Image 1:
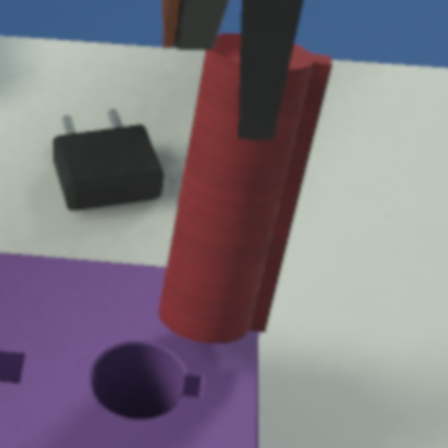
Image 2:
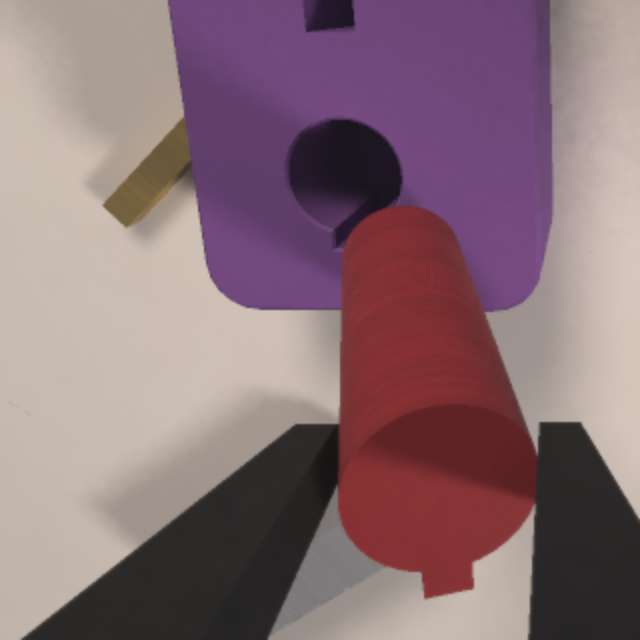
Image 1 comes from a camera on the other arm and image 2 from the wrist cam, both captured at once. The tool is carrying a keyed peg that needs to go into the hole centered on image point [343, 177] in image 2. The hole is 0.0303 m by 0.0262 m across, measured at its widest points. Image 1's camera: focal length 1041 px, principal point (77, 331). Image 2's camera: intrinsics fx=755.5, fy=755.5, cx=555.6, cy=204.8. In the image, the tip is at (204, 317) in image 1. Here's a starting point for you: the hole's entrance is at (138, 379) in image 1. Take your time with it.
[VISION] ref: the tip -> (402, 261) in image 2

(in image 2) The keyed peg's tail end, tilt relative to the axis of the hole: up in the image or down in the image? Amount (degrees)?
Down, 4°
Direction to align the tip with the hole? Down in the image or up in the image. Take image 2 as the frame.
Up
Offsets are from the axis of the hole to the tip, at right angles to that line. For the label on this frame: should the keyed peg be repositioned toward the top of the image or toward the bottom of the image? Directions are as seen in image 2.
Top
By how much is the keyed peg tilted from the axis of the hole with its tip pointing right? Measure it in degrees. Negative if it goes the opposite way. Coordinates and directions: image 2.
-18
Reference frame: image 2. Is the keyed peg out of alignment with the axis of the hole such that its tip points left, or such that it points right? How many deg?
Left, 18°
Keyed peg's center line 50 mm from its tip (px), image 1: (239, 149)
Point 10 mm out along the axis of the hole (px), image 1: (140, 356)
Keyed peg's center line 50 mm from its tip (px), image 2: (424, 384)
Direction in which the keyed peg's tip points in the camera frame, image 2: [-0.25, -0.32, 0.91]
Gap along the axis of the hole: 10.7 mm
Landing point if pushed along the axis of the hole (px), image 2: (414, 245)
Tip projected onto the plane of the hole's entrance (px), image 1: (200, 342)
